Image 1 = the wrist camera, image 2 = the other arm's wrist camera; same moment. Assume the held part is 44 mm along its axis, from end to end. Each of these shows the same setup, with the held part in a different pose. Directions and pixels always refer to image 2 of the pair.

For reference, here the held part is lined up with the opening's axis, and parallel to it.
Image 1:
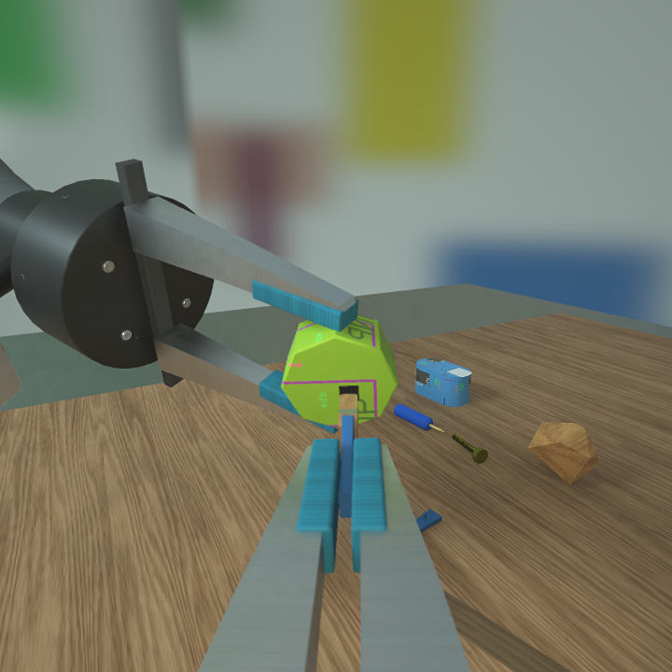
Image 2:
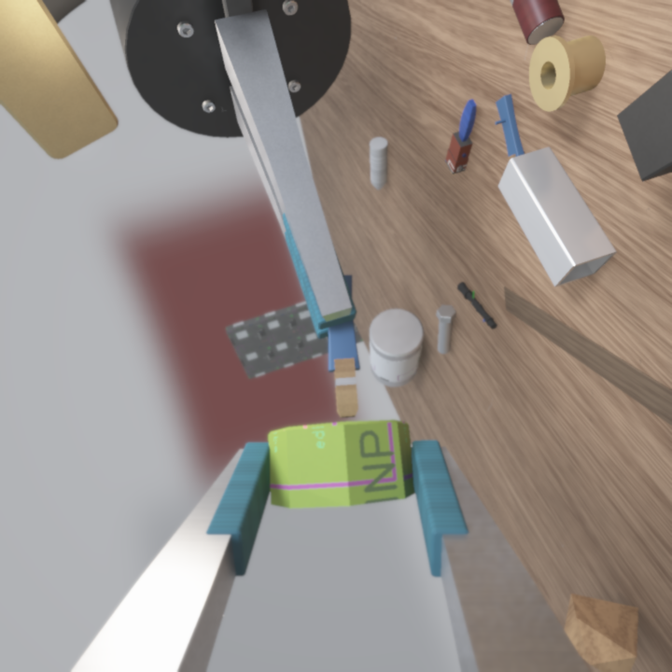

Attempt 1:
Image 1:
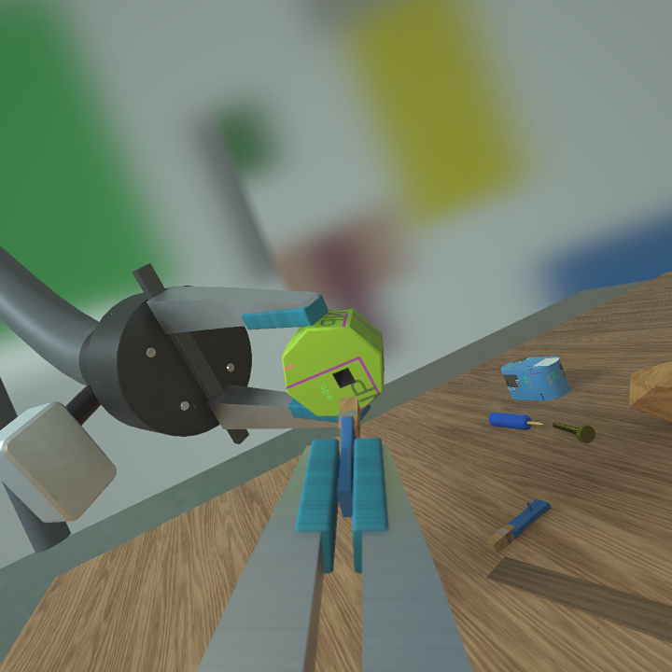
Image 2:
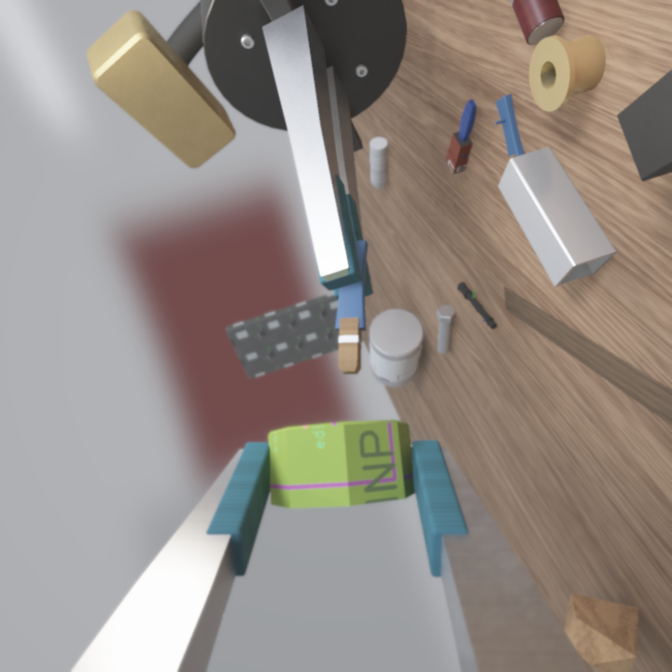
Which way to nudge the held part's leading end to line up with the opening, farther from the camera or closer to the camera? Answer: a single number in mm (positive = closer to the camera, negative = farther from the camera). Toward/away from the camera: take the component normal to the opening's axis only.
3

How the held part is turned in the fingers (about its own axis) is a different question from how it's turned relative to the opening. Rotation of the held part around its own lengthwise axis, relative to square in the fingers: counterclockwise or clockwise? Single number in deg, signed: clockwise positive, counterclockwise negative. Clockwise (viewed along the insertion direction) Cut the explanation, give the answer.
-7

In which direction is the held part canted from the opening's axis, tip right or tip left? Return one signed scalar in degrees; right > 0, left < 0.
-6

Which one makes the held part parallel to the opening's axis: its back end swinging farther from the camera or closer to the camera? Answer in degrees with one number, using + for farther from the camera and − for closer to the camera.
-1

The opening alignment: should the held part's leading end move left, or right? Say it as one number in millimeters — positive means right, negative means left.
-1

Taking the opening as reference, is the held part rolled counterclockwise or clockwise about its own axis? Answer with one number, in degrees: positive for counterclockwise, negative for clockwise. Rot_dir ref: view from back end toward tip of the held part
-17

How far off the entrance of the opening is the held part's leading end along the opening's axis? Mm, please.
17 mm

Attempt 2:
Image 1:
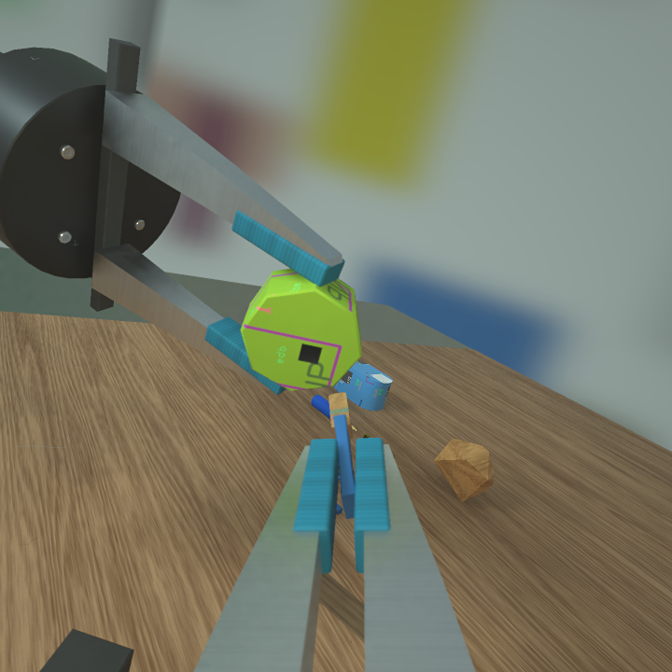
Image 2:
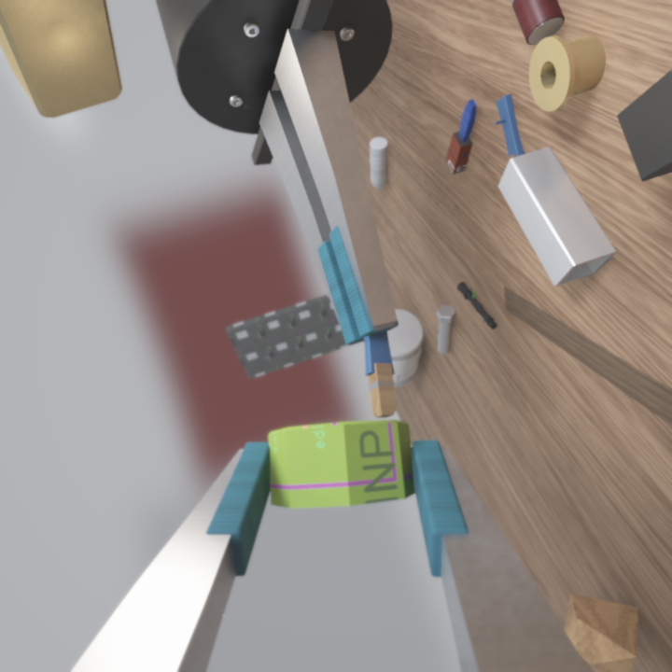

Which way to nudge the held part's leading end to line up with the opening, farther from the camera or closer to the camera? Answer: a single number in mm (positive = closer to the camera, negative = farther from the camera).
14

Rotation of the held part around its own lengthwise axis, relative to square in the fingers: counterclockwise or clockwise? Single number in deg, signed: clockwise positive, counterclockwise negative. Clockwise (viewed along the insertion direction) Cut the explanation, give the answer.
-6

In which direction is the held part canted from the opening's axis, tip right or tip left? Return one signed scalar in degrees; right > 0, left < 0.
0

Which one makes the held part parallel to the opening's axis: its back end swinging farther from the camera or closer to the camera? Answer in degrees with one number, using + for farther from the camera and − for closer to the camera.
-4

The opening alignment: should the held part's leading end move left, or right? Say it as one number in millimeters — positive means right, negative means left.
-11

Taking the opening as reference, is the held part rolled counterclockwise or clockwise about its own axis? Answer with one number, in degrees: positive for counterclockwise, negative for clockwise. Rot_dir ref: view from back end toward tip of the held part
23

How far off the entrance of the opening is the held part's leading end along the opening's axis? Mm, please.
3 mm

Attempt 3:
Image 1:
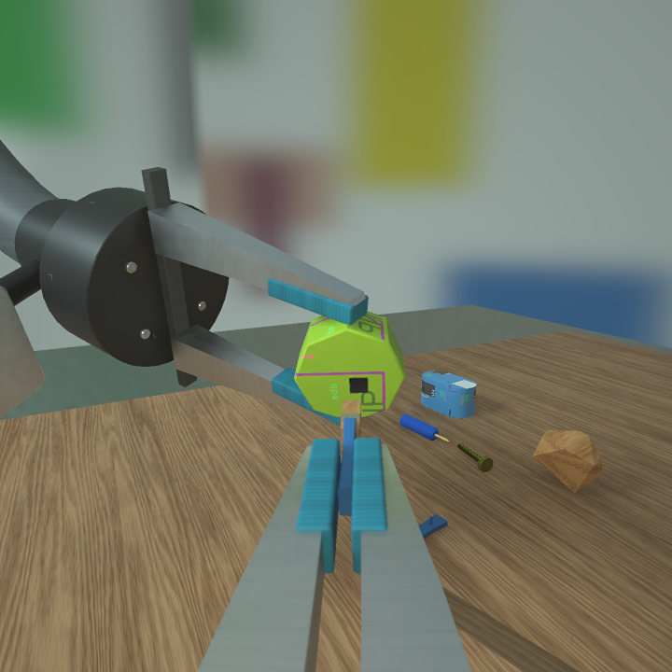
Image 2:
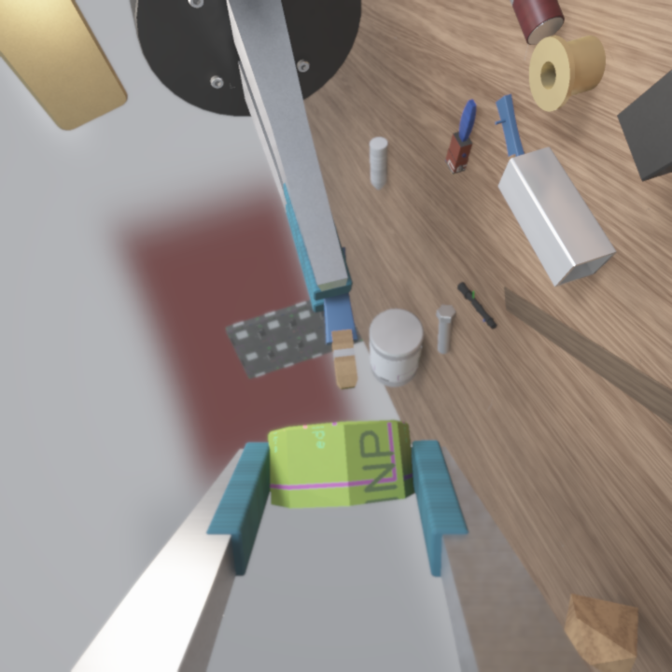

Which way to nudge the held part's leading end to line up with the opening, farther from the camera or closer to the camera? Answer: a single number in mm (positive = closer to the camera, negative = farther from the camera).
-2

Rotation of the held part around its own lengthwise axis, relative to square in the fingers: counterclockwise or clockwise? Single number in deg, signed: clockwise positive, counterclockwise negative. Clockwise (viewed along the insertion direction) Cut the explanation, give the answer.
0

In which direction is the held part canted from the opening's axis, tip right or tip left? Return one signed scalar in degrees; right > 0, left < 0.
3

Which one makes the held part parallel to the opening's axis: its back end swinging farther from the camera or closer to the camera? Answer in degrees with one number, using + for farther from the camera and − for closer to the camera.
1

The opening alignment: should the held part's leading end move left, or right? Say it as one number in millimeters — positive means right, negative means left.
-1

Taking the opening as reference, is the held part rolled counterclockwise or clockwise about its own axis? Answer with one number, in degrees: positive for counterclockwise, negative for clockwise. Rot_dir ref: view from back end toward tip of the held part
0

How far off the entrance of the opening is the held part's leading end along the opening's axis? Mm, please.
11 mm
